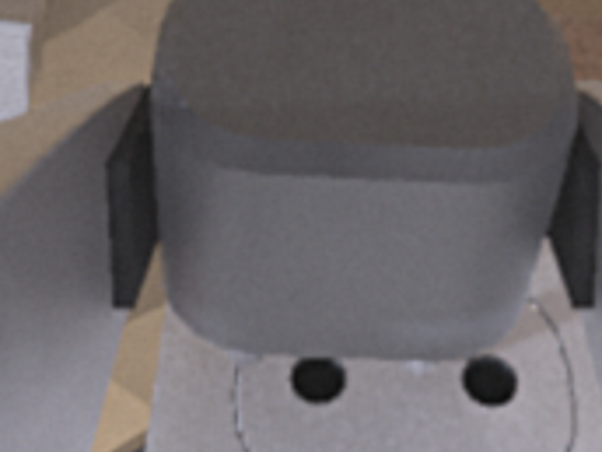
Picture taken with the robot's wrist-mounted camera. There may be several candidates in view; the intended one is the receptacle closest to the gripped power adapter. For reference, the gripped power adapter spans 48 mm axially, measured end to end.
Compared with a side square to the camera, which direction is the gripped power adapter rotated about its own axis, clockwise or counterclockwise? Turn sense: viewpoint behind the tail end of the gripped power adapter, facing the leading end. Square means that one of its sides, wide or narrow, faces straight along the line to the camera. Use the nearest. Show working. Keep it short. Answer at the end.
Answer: Across its leading end, its midline runs from [227, 350] to [437, 358]
Square to the camera, that would run from [228, 341] to [437, 367]
So it's rolled about 5° counterclockwise
Final answer: Counterclockwise

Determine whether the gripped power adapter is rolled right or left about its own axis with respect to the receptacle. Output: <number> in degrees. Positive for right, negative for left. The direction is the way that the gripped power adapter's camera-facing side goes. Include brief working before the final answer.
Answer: Across its leading end, its midline runs from [227, 350] to [437, 358]
Matched to the receptacle, that would run from [227, 350] to [437, 358]
So it's rolled about 0°
Final answer: 0

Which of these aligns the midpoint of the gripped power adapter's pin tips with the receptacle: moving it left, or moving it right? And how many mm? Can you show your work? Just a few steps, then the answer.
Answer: Leading end at [332, 354], receptacle at [404, 379]
Gap along the axis ≈ 2.2 mm
Pushed straight in, it lands at [332, 365]
Its miss has a component of 72.6 px left
Scale that way ≈ 9.01 px/mm
Offset = 72.6 / 9.01 = 8.1 mm
Final answer: 8.1 mm right

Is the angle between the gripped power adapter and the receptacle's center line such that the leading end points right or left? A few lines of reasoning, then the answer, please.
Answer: Leading end at [332, 354]
30 mm back along its center line: [352, 180]
If it were straight, that would be at [339, 180]
The difference has a component of 13.1 px right
At about 10.64 px/mm, that's 13.1 / 10.64 = 1.2 mm
Its tail end leans asin(1.2 / 30) = 2° that way, so its leading end points left
Final answer: Left

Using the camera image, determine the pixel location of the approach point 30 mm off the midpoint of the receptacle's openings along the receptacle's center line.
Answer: [423, 210]

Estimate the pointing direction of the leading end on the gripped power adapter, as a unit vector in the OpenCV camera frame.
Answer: [-0.07, 0.77, 0.63]
